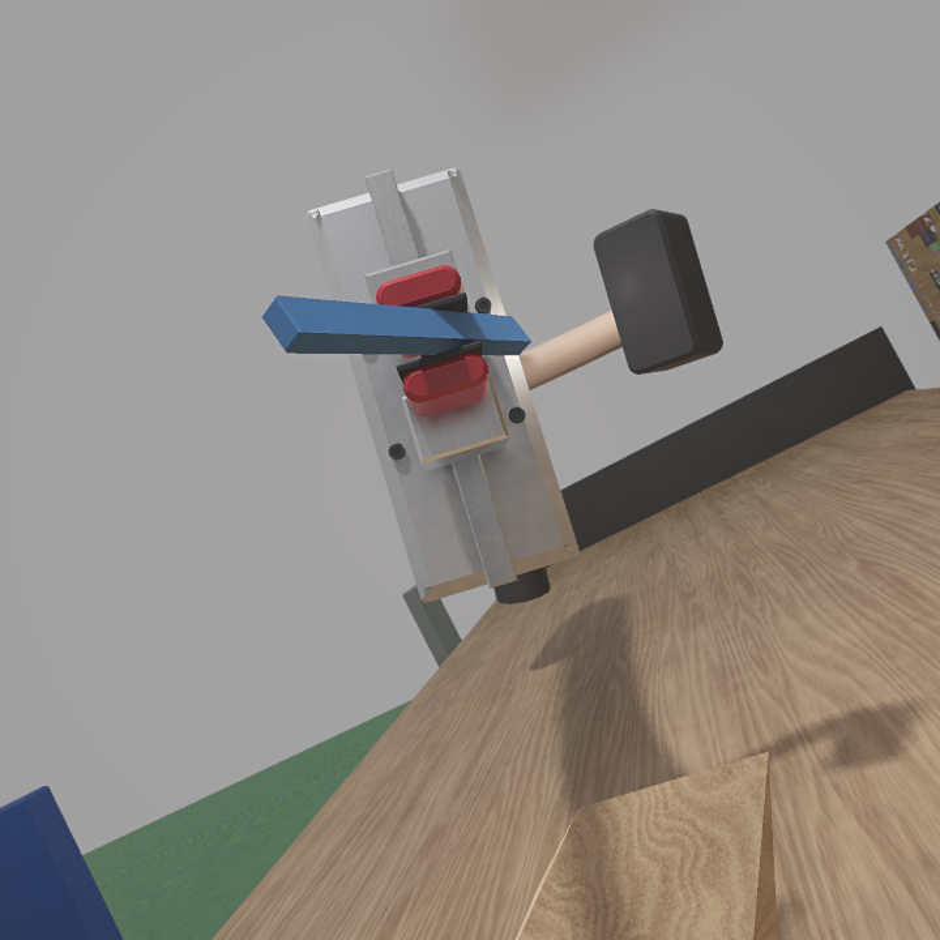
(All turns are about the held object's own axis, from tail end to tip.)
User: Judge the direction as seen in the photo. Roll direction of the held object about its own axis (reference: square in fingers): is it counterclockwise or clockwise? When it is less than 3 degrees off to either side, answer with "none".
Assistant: counterclockwise

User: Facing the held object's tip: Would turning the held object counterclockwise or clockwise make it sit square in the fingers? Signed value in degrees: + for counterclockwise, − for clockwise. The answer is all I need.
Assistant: -22

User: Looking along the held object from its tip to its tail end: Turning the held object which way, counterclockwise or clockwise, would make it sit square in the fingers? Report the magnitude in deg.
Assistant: clockwise, 22 degrees

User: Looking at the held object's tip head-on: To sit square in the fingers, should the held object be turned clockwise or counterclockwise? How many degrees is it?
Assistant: clockwise, 22 degrees
